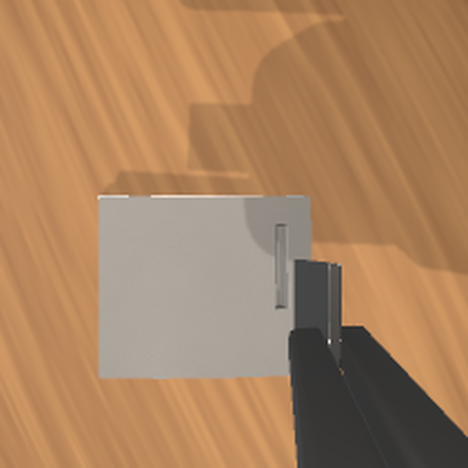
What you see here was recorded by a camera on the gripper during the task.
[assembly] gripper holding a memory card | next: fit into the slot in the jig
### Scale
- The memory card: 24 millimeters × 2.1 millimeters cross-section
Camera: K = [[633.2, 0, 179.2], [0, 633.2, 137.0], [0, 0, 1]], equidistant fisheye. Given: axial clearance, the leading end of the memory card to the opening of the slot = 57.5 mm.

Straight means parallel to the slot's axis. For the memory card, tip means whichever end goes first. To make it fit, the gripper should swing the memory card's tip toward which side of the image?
Left

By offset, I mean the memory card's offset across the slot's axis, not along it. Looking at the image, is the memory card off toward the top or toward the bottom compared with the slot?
It's off toward the bottom of the image.

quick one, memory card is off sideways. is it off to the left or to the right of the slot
to the left

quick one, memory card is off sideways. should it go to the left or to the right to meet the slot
to the right

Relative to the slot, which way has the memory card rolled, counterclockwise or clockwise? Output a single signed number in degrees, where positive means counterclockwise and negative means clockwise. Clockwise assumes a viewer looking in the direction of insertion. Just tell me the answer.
0

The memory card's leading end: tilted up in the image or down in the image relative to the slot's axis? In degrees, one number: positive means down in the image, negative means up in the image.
0
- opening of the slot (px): [282, 267]
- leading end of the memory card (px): [299, 315]
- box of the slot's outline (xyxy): [276, 225, 288, 309]
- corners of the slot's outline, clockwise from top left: [276, 225], [287, 225], [288, 308], [276, 309]
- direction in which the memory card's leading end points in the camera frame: [0.00, 0.17, 0.99]
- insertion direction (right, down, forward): [-0.04, 0.17, 0.99]
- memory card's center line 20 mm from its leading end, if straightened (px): [323, 327]
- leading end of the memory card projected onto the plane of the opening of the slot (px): [256, 294]
